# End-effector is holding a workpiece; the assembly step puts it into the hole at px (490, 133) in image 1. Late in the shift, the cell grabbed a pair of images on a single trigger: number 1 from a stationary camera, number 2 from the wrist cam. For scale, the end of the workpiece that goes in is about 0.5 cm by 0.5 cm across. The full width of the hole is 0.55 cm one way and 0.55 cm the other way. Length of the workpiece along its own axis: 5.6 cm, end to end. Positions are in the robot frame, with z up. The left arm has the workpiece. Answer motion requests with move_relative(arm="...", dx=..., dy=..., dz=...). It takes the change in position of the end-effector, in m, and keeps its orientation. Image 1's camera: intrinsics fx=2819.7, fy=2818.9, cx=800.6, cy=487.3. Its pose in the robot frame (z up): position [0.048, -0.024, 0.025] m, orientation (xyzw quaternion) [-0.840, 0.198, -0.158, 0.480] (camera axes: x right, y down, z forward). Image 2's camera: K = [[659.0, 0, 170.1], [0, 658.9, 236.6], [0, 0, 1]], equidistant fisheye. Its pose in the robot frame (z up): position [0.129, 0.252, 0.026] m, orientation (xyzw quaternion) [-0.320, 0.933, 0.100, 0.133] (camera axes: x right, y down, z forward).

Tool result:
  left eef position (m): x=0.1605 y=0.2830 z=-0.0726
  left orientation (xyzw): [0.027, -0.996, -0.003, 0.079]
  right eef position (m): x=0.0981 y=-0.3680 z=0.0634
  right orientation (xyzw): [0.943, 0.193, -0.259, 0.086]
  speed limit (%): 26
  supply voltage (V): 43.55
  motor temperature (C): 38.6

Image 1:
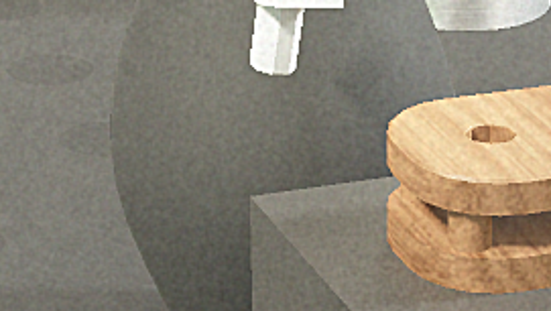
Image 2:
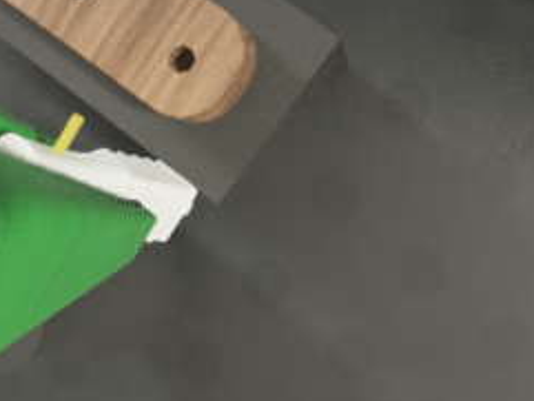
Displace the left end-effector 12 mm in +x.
move_relative(arm="left", dx=0.0120, dy=0.0000, dz=0.0000)
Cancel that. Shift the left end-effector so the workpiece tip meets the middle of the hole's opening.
move_relative(arm="left", dx=0.0182, dy=-0.0236, dz=-0.0016)
